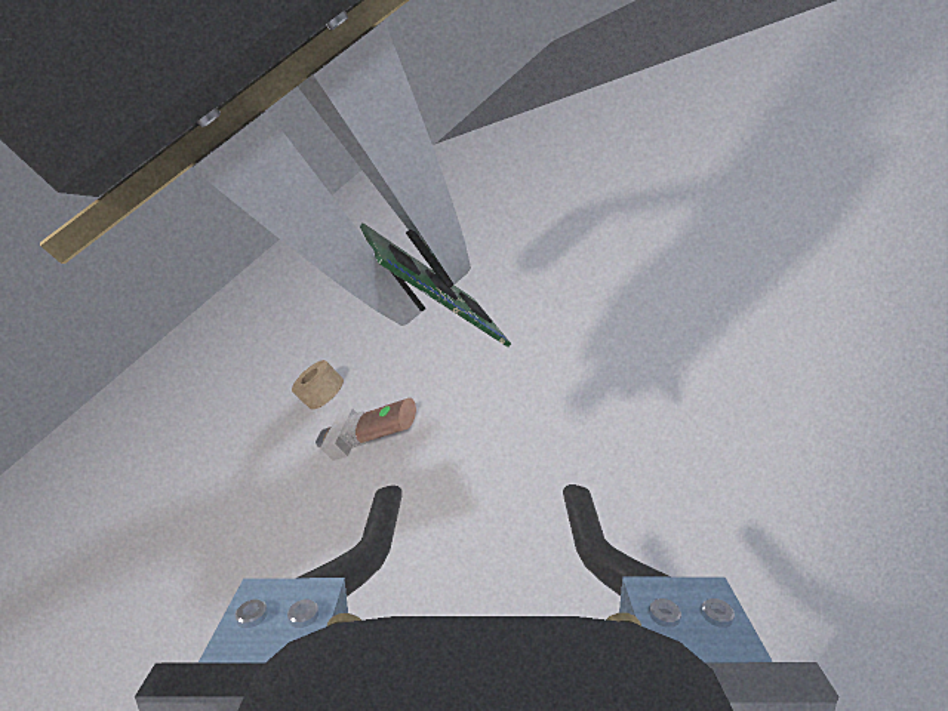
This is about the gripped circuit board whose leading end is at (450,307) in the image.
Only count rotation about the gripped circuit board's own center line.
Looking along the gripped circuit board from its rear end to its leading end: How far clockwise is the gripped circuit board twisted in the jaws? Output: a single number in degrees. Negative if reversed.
18
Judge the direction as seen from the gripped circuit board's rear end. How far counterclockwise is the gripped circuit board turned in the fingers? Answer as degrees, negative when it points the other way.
-18
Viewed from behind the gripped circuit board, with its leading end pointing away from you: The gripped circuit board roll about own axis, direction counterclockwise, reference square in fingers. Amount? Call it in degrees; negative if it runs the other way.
-18
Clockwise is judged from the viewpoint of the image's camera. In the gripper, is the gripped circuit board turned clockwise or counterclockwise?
Counterclockwise
